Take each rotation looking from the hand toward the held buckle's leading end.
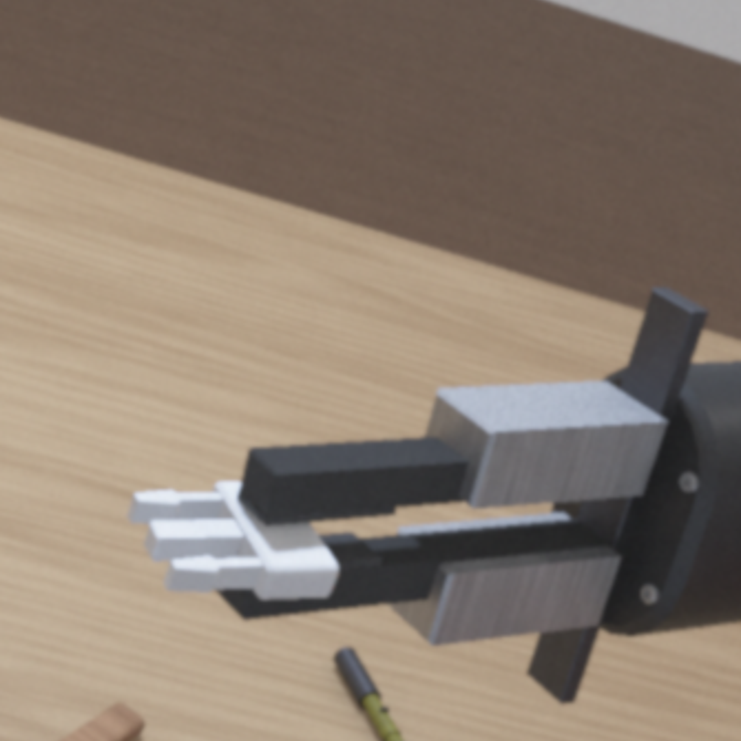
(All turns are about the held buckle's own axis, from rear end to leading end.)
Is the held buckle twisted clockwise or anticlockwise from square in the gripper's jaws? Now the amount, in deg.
8.9° anticlockwise
